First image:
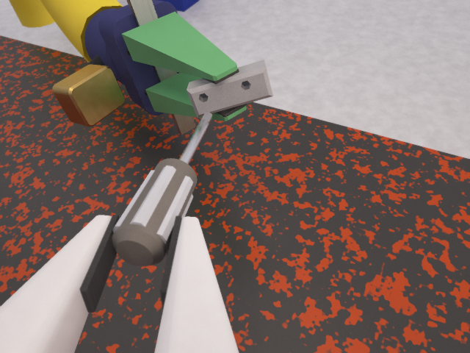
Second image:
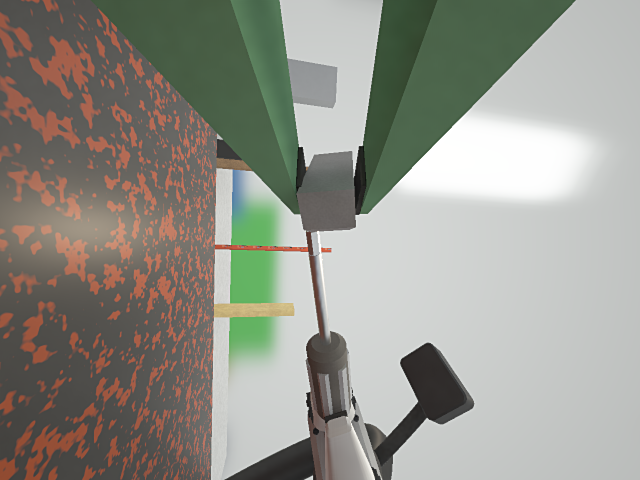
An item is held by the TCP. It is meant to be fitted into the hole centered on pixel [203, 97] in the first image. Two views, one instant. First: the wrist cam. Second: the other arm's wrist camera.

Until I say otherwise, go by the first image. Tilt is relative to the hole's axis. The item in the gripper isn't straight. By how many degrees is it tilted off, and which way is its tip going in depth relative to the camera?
5°, tip toward the camera
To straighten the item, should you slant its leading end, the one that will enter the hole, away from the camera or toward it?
away
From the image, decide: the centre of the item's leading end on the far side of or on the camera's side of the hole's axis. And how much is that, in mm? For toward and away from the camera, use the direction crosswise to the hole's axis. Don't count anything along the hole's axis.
Far side, 9.3 mm
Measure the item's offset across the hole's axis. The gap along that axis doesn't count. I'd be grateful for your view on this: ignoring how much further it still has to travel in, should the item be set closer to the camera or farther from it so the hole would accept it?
closer
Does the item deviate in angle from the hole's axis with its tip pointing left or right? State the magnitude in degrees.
Right, 10°
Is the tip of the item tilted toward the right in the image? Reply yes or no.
yes
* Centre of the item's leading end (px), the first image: (208, 115)
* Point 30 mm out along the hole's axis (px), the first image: (199, 119)
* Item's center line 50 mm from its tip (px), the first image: (183, 163)
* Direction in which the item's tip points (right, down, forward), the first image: [0.19, -0.60, 0.78]
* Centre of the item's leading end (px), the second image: (312, 229)
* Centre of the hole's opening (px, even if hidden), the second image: (338, 222)
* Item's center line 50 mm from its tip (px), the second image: (324, 329)
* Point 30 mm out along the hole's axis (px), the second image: (343, 280)
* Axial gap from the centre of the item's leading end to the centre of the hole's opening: 2.7 mm
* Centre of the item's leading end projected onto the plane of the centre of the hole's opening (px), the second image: (311, 223)
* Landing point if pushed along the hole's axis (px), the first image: (208, 113)
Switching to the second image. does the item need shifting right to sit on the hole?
yes
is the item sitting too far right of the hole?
no
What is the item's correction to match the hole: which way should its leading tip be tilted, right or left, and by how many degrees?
Left, 2 degrees
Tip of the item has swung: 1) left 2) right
2
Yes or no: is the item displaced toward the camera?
No
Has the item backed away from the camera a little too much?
Yes
